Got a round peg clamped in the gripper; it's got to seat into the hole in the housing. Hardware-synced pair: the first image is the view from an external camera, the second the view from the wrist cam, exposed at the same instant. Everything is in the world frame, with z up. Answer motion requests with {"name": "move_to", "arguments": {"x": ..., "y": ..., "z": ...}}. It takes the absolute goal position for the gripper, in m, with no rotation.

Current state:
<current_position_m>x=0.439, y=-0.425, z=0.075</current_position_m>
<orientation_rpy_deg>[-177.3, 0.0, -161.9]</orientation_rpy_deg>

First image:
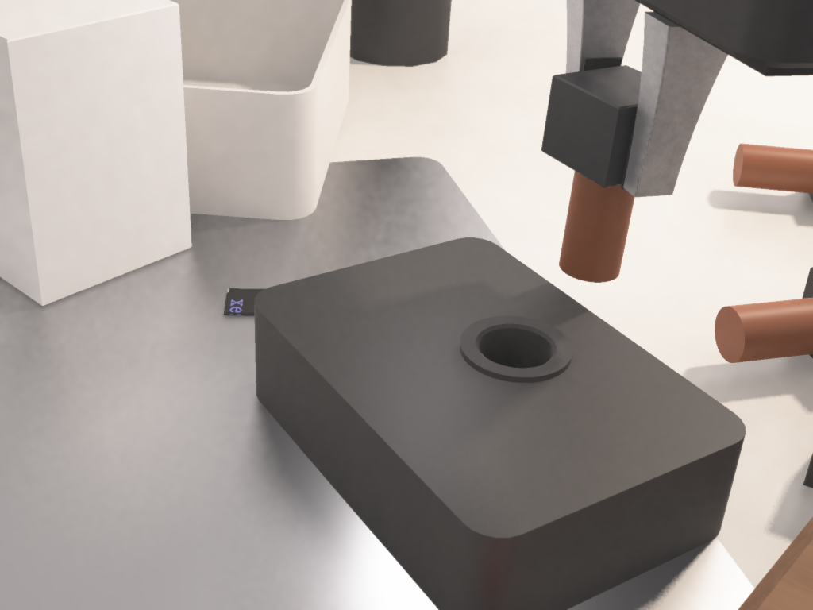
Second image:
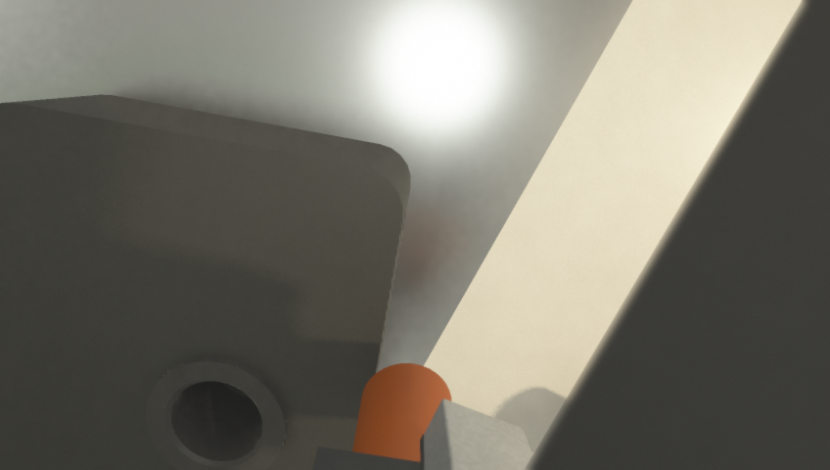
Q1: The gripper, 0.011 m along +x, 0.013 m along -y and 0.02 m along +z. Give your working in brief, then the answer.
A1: Now at x=0.439, y=-0.425, z=0.075
Move by x=0.011, y=-0.013, z=0.020
x: 0.439 + 0.011 = 0.450
y: -0.425 - 0.013 = -0.438
z: 0.075 + 0.020 = 0.095
So: {"name": "move_to", "arguments": {"x": 0.450, "y": -0.438, "z": 0.095}}
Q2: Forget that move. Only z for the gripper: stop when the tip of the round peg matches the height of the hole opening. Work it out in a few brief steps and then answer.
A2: Now at x=0.439, y=-0.425, z=0.075
Move by x=0.000, y=0.000, z=-0.006
x: 0.439 + 0.000 = 0.439
y: -0.425 + 0.000 = -0.425
z: 0.075 - 0.006 = 0.069
So: {"name": "move_to", "arguments": {"x": 0.439, "y": -0.425, "z": 0.069}}
